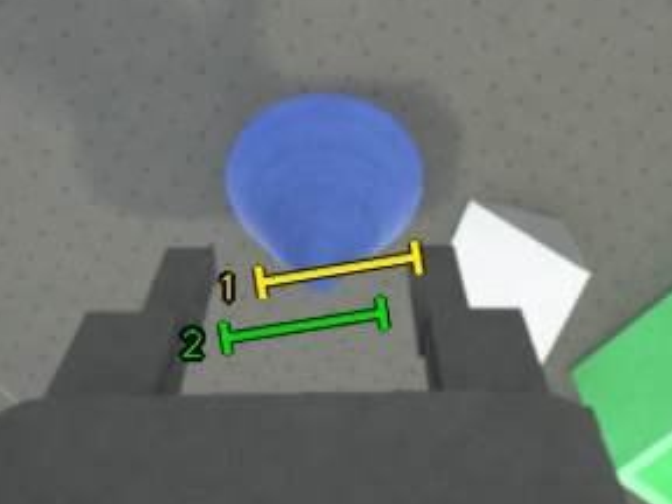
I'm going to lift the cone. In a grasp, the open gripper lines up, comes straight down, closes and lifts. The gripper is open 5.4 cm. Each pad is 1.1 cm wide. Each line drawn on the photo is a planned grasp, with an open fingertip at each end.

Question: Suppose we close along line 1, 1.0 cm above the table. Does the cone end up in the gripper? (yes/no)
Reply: no
